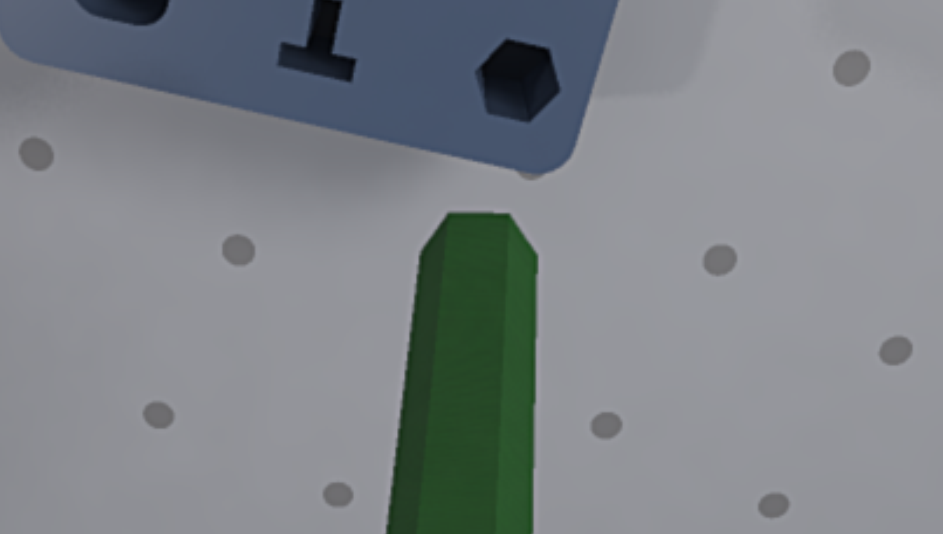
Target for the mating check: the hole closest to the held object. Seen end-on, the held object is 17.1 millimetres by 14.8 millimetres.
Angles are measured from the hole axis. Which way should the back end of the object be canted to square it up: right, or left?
It should be canted right.

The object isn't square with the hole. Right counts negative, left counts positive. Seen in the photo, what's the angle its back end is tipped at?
6°

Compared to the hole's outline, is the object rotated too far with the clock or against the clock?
against

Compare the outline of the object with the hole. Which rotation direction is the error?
Counterclockwise

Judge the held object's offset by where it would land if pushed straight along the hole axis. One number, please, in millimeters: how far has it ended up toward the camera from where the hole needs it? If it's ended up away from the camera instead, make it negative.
-2 mm

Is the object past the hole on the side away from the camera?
Yes

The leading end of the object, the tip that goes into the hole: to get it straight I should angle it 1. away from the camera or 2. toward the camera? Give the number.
1

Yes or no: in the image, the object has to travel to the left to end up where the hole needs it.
No

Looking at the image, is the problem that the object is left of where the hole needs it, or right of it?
It's left of it.

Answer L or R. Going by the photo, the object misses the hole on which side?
L
